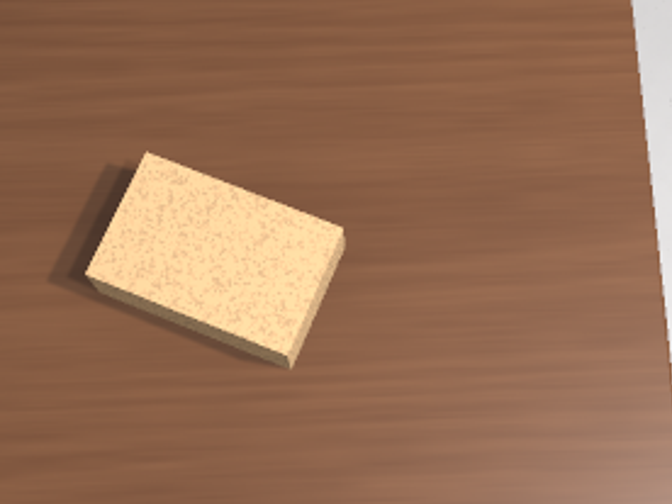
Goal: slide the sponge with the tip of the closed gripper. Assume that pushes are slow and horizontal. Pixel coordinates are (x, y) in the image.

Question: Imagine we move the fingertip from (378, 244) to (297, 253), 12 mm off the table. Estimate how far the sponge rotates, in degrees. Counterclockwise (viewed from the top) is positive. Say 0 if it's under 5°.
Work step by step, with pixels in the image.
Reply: In the image, it goes mostly left.
The center of mass is at (218, 261).
The push's line passes through the center of mass.
Pushing left, through the center of mass, slides it with almost no turn.
Answer: 0
